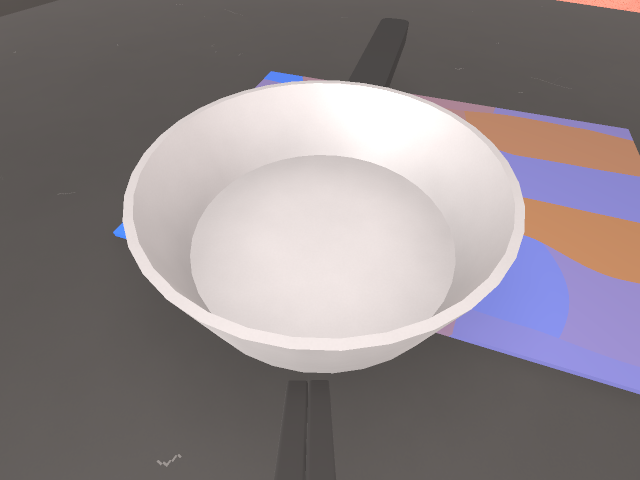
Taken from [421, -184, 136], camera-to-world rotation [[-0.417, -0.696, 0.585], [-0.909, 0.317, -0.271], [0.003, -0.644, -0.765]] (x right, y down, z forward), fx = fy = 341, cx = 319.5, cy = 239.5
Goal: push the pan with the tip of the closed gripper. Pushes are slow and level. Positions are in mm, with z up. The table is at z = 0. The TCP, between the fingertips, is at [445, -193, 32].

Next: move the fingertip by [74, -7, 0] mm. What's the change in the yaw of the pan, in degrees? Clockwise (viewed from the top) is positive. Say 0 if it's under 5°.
20

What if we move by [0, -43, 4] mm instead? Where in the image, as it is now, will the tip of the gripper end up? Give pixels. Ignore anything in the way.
[436, 341]

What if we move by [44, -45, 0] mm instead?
[368, 246]

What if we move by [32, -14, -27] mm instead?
[309, 335]

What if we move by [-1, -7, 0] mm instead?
[331, 400]

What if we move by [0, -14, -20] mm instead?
[348, 405]
